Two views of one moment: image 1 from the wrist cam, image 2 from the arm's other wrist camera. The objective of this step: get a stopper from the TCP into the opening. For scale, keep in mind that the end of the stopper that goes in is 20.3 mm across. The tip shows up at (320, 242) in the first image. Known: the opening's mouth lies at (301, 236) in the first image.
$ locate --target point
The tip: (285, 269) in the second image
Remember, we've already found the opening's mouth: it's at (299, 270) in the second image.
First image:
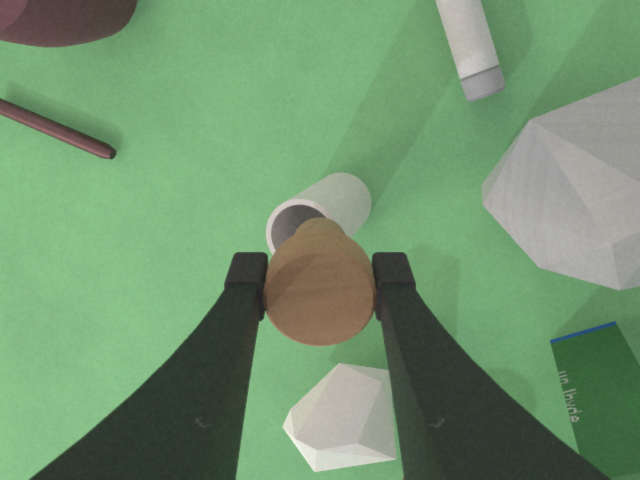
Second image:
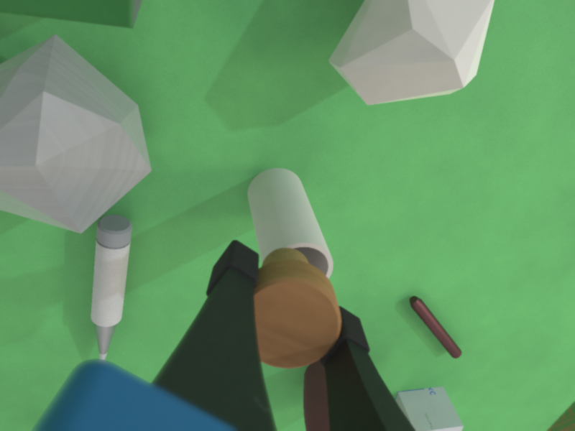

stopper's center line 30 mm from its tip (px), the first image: (320, 290)
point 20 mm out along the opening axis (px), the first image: (280, 255)
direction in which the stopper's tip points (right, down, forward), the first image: [0.00, -0.41, 0.91]
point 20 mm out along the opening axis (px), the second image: (312, 311)
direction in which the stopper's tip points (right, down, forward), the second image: [-0.03, -0.32, 0.95]
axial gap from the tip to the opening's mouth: 3.5 mm
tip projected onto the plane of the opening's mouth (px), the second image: (283, 263)
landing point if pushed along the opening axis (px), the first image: (323, 238)
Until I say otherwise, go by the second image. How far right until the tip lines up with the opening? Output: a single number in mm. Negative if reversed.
4.5
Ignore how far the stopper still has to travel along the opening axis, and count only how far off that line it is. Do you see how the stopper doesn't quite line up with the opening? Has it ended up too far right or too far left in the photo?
It's ended up too far left.
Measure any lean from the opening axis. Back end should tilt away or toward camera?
away
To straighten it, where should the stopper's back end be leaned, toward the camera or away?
It should be leaned away from the camera.
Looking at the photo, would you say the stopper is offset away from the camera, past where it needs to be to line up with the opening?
No
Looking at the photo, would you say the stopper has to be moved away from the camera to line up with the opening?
Yes
